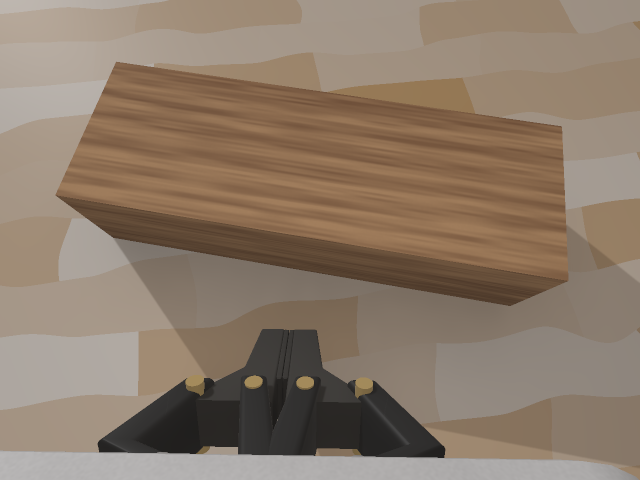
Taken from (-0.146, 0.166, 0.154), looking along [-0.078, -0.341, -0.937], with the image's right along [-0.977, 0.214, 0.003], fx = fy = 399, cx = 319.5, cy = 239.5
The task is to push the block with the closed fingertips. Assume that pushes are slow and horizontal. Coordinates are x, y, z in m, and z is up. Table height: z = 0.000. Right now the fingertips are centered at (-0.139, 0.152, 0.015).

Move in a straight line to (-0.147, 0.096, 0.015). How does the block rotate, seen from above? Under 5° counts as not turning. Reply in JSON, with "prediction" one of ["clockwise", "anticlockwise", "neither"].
{"prediction": "clockwise"}
